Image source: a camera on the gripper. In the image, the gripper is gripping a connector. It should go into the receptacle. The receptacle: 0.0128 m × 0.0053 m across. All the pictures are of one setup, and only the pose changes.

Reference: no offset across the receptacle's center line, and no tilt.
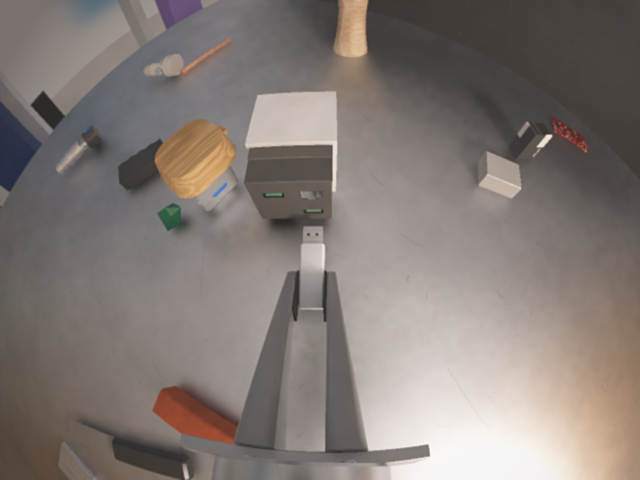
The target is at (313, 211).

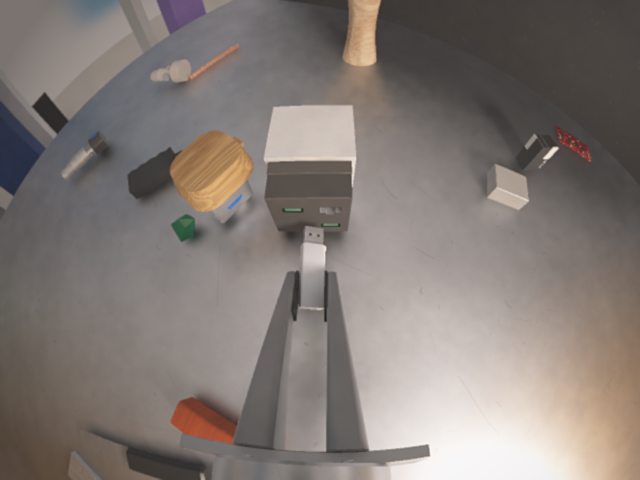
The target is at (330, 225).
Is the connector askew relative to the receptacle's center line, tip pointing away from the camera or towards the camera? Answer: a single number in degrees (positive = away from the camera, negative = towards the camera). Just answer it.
1.8

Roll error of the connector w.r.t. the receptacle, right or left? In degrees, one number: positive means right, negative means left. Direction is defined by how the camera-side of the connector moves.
19.4

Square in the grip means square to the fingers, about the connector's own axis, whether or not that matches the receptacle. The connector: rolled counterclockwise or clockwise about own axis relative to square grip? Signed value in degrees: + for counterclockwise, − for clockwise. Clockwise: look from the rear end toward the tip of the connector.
-19.4
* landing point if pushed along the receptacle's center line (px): (313, 222)
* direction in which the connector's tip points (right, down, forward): [0.01, -0.92, 0.38]

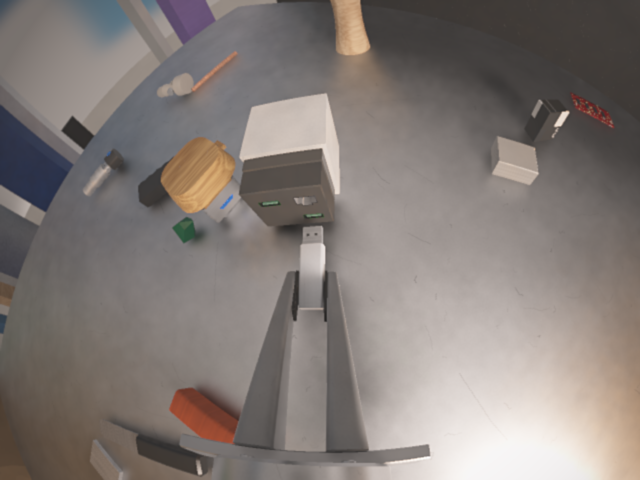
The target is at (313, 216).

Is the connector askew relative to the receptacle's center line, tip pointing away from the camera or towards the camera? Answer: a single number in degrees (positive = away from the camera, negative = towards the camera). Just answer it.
0.0

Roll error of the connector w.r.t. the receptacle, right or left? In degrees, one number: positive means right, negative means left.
-1.5

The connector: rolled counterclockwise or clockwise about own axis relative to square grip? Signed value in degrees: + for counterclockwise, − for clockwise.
11.2
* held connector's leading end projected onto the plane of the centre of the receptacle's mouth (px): (313, 214)
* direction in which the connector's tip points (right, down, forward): [0.00, -0.94, 0.34]

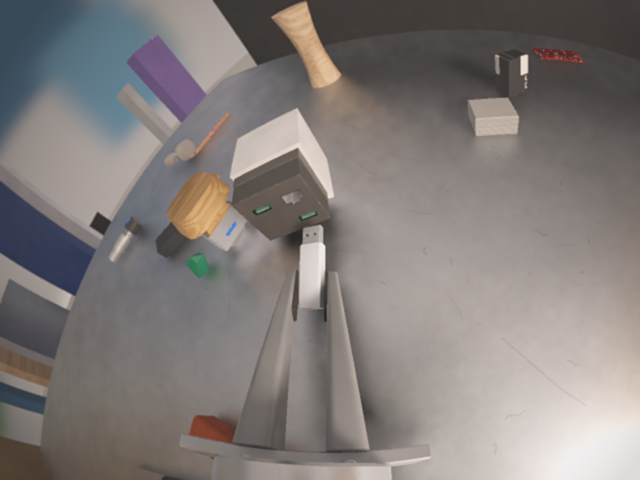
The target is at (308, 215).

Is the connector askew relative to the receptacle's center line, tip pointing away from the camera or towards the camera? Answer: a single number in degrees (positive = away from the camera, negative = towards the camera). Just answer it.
-13.5

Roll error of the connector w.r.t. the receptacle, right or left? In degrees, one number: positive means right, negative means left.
-1.0

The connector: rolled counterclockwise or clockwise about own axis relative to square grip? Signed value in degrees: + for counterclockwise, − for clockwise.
22.9
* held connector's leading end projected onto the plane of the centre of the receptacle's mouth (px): (311, 213)
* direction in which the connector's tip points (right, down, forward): [0.00, -0.94, 0.34]

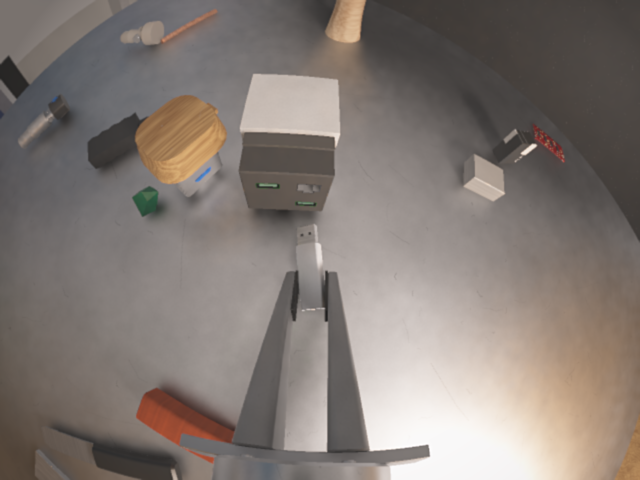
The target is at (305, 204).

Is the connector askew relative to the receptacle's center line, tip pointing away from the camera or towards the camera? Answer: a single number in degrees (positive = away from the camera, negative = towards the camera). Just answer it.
-0.7

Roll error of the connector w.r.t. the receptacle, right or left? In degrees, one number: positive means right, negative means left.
-28.7

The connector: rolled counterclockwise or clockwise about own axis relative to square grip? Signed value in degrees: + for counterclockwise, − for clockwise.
19.1
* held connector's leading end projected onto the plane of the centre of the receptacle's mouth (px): (306, 207)
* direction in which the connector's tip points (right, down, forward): [-0.11, -0.96, 0.25]

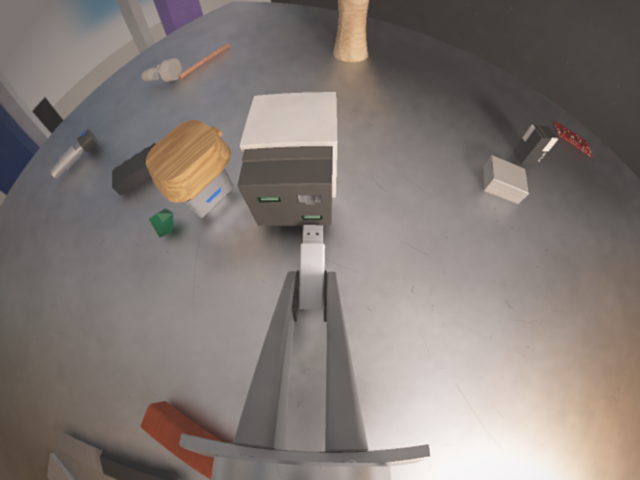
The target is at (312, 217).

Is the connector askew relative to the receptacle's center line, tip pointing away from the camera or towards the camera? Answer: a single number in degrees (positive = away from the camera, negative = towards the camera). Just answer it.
-9.4

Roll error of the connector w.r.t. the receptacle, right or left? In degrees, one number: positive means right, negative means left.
0.0

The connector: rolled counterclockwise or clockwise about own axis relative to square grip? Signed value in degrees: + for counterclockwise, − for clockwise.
0.1
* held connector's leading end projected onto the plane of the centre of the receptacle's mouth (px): (313, 221)
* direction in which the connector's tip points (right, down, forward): [0.01, -0.97, 0.23]

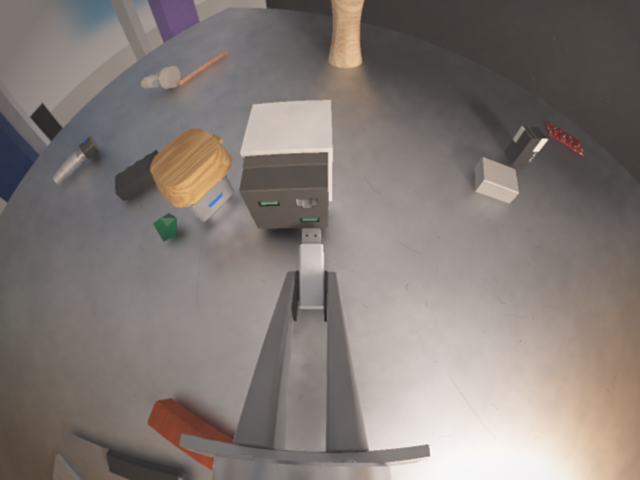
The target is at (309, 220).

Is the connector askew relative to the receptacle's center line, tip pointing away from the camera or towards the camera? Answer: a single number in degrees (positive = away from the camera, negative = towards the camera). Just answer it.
3.5

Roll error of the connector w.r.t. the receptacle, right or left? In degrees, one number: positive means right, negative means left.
3.6

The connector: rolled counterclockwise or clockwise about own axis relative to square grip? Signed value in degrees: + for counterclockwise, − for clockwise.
-3.5
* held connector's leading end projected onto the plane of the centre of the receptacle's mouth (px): (311, 222)
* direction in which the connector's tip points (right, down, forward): [-0.03, -0.89, 0.45]

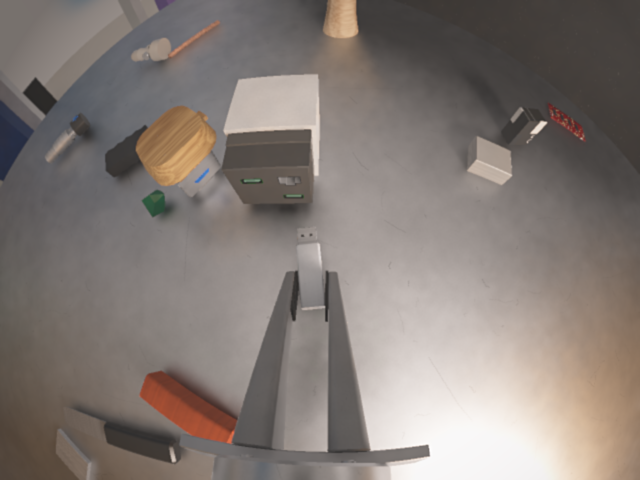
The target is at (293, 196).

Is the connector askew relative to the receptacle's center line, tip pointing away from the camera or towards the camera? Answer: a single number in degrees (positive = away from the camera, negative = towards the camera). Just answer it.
8.1

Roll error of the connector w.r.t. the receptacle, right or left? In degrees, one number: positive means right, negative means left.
-0.8

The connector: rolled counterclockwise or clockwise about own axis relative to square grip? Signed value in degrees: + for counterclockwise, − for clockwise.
0.4
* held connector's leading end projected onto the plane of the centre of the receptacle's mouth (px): (307, 201)
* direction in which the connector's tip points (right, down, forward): [-0.11, -0.91, 0.39]
